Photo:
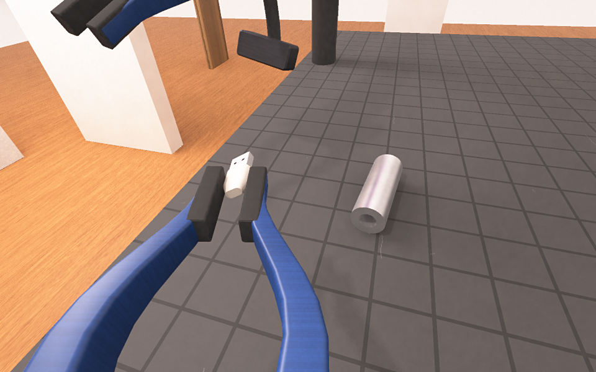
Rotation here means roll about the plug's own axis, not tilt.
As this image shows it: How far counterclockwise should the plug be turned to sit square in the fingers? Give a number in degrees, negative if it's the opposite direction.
-30.0
